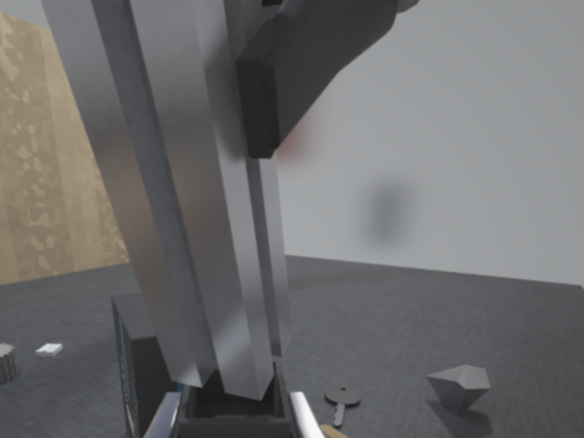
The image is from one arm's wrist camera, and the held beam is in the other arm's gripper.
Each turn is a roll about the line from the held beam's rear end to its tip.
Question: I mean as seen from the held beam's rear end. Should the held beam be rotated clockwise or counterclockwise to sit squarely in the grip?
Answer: counterclockwise

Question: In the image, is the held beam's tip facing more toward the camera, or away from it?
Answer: away
